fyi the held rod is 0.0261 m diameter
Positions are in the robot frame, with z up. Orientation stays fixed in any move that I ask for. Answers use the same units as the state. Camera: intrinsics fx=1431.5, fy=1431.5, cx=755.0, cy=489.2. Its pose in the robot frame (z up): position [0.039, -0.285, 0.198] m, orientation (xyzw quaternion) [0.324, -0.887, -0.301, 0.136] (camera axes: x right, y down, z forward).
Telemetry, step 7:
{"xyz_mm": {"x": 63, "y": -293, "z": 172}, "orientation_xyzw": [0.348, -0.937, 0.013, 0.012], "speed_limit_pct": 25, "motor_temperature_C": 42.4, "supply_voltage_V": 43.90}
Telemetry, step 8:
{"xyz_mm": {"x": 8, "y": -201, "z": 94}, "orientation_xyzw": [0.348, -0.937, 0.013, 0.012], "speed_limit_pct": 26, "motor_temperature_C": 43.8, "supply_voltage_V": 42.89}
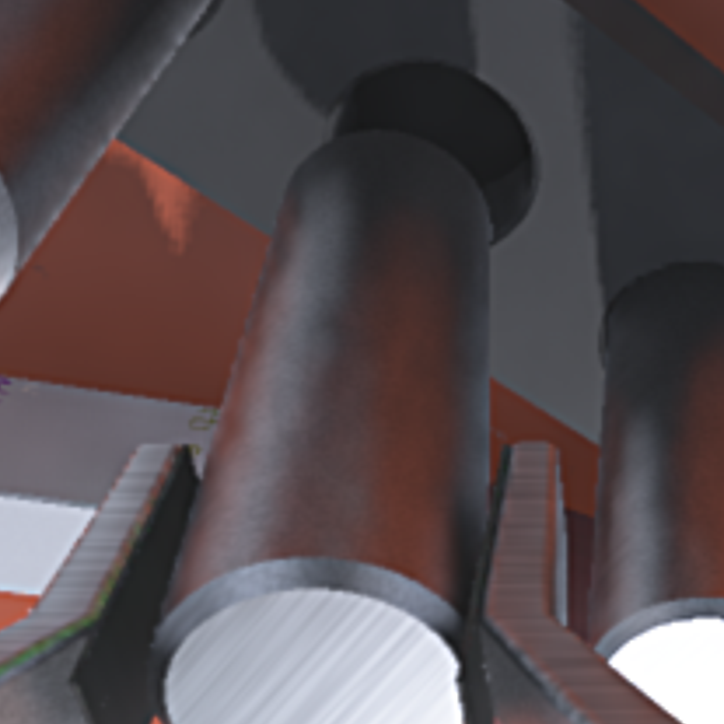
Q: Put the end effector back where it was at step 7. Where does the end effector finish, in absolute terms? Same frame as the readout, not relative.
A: {"x": 63, "y": -293, "z": 172}

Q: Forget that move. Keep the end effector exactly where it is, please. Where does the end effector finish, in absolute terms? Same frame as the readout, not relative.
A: {"x": 8, "y": -201, "z": 94}

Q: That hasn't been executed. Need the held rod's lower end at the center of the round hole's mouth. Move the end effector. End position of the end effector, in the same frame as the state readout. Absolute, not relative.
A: {"x": 7, "y": -207, "z": 84}
